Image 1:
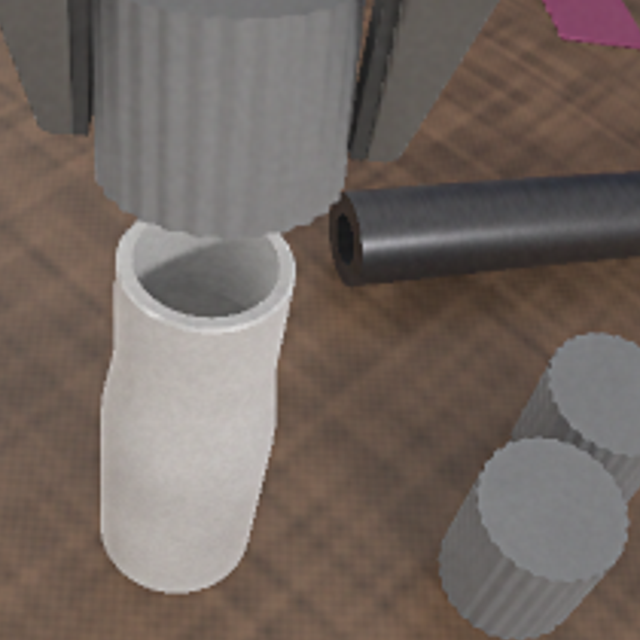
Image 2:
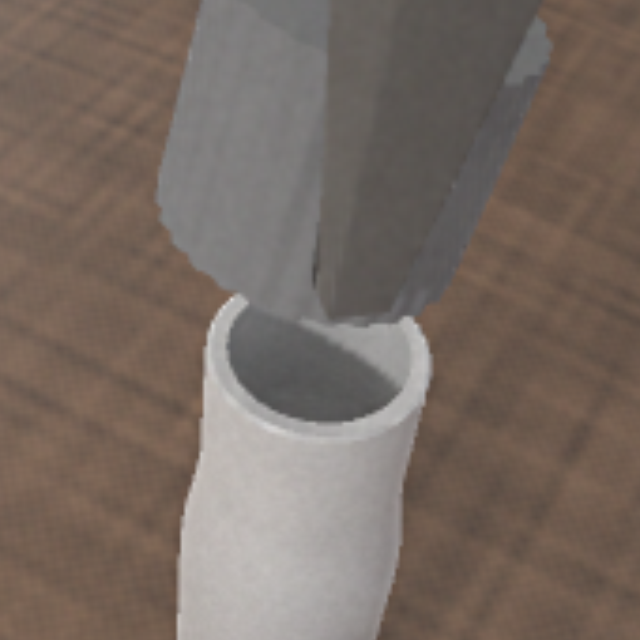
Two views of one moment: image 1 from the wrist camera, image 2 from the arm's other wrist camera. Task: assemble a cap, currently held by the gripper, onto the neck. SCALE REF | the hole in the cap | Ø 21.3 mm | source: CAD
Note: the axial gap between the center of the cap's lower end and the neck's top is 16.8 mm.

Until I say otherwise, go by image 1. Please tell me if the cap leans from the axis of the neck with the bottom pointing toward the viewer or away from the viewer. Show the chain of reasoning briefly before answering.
If it were straight, the cap would be seen about 48° from end-on
It's seen about 59° from end-on
Its upper end leans 59 - 48 = 11° away from the viewer, so its bottom points toward the viewer
Answer: Toward
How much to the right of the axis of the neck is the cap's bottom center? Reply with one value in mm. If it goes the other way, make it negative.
+0.4
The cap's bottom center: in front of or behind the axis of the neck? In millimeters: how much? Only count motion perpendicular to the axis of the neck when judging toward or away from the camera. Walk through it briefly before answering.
Image 1: bottom at (220, 168), neck at (206, 260)
Image 2: bottom at (308, 220), neck at (319, 350)
Let g be the gap along the axis, d the offset away from image 1's camera, and s the offset to the right in image 1
s ≈ 0.4 mm
In image 1 it looks 9.5 mm out along the axis: 0.68 g + 0.73 d = 9.5
In image 2 it looks -2.5 mm across the axis (right is positive): 0.95 d + 0.32 s = -2.5
Solving: g = 16.9 mm, d = -2.8 mm
Answer: In front, 2.8 mm
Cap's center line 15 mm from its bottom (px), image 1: (225, 33)
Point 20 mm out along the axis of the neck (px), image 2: (343, 185)
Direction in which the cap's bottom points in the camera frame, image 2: [-0.19, 0.62, 0.76]
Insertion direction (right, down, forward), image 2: [-0.01, 0.57, 0.82]
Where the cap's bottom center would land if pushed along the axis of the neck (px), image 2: (291, 355)
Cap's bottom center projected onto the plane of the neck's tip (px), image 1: (207, 278)
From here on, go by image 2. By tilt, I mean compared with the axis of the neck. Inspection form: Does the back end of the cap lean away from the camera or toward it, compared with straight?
The back end leans 6° away from the camera.
